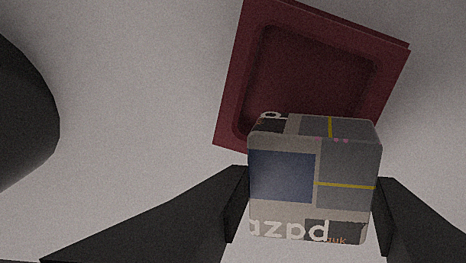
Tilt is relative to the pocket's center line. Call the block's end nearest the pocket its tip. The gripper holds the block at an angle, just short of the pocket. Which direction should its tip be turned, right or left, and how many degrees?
Left, 2.2 degrees
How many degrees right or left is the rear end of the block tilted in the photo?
2.2° left.
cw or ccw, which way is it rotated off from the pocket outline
ccw
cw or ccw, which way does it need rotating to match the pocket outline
cw
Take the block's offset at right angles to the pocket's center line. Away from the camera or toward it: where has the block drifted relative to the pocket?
Away from it
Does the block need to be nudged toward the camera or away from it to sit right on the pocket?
Toward it
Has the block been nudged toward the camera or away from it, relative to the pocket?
Away from it
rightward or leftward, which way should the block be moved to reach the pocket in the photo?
leftward
